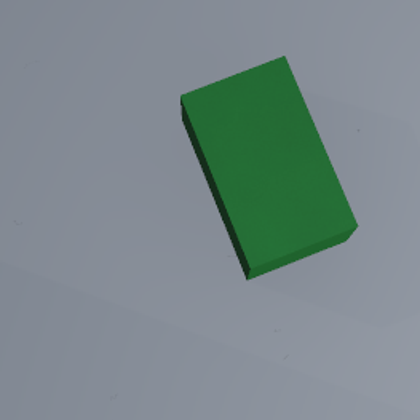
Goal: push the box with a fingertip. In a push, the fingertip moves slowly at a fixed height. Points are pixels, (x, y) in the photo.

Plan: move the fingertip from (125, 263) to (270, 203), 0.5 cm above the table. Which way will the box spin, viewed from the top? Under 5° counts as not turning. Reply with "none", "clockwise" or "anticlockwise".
anticlockwise
